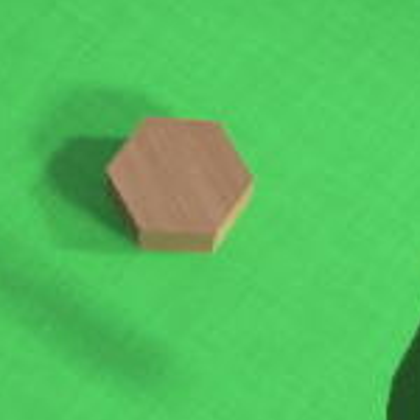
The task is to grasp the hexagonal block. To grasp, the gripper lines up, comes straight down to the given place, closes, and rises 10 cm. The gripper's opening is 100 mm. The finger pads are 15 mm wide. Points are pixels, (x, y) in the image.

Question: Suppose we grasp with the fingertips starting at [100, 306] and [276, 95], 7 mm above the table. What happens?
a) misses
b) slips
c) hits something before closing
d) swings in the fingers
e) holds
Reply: e
